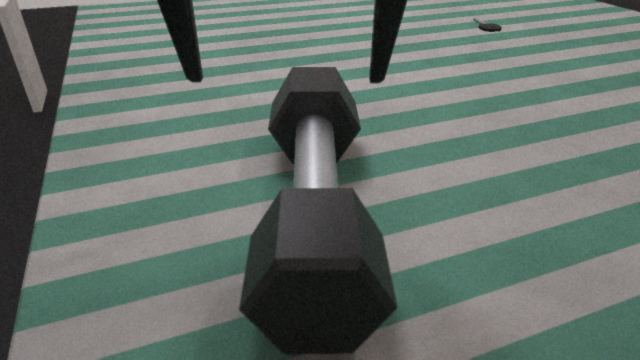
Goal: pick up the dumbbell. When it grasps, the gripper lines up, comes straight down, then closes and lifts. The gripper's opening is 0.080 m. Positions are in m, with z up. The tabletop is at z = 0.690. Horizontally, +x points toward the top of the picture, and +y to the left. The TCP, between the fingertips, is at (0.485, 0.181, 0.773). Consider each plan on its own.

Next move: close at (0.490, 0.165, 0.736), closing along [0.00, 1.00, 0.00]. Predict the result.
The fingers miss it, and close on air.

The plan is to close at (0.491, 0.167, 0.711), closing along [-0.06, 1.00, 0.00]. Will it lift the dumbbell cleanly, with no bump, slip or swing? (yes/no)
yes

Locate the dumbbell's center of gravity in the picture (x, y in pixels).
(315, 173)

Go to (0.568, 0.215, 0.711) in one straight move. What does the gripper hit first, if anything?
The dumbbell
